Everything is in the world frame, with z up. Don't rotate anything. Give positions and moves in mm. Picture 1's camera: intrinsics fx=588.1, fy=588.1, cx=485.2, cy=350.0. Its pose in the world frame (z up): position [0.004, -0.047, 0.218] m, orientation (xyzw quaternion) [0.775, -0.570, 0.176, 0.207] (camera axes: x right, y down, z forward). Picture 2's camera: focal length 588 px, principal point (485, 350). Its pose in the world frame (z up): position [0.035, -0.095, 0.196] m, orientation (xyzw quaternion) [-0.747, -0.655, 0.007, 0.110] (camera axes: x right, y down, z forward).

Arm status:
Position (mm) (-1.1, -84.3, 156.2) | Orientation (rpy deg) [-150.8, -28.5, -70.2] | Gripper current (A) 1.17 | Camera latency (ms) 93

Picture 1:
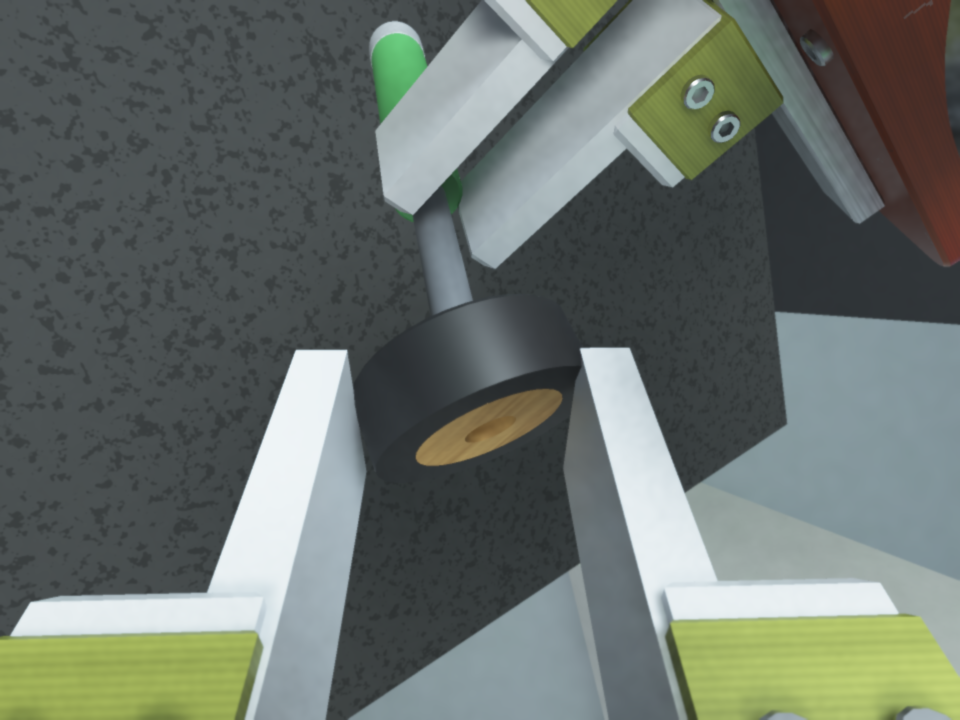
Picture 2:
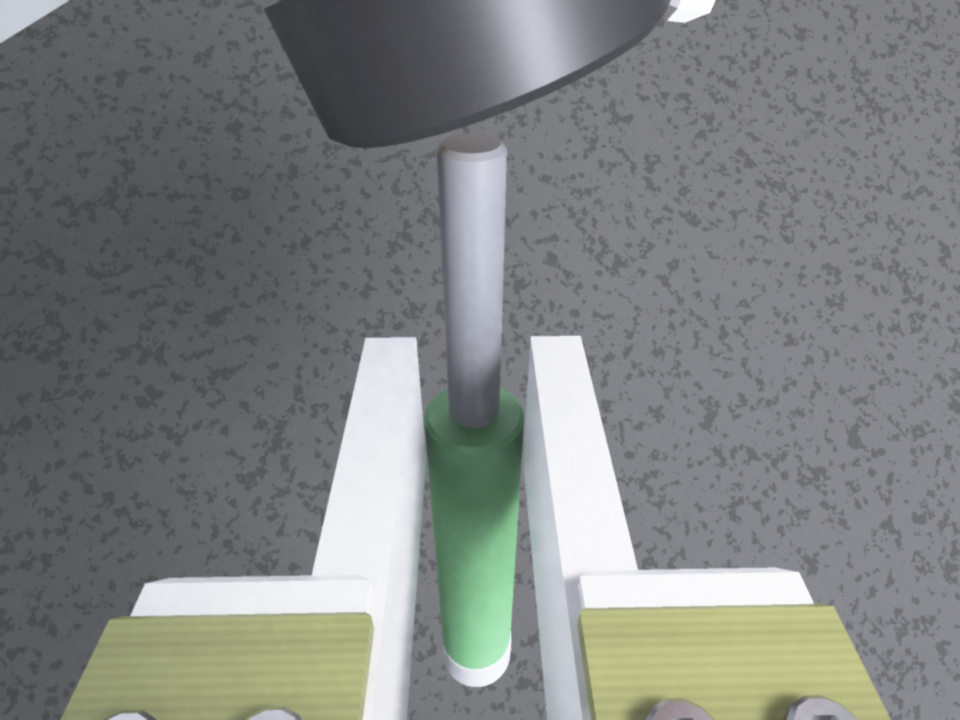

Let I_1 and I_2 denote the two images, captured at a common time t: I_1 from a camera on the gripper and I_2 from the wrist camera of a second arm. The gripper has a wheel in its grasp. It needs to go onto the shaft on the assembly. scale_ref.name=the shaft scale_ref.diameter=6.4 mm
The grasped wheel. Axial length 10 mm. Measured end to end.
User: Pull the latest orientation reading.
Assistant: [-150.8, -28.5, -70.2]
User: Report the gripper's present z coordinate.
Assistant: 156.2 mm
